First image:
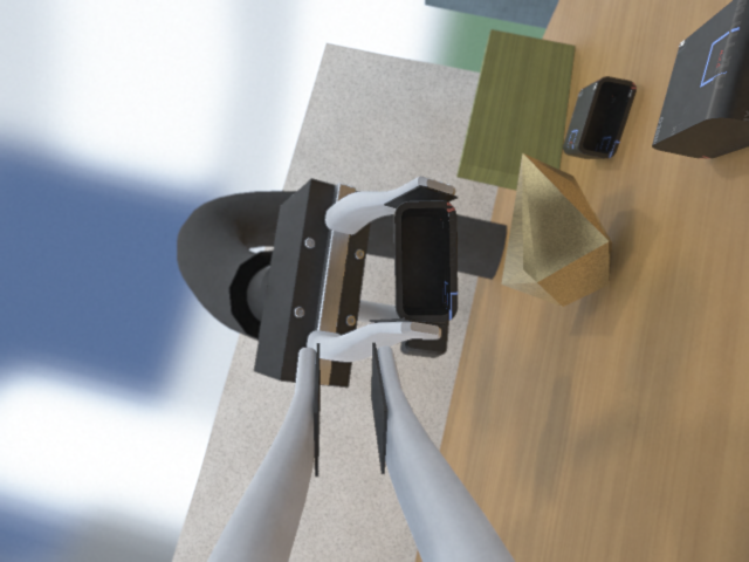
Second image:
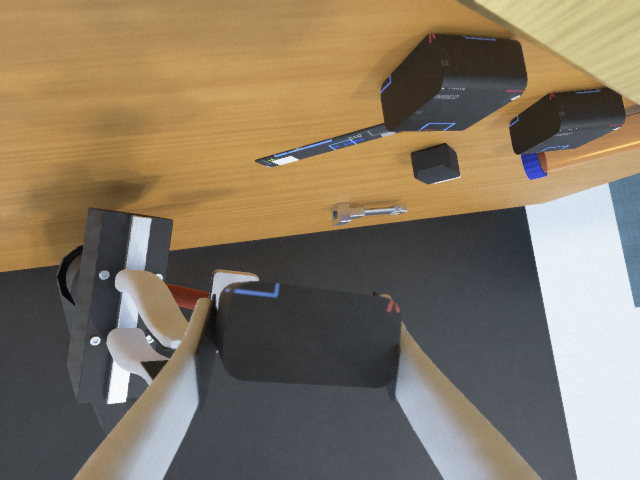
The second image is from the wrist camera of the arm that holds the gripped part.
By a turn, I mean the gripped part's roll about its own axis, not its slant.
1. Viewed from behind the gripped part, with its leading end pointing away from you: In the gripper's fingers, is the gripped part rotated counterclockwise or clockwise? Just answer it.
Clockwise
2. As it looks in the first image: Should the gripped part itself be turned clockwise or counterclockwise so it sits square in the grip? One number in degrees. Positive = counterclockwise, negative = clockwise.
-7.7
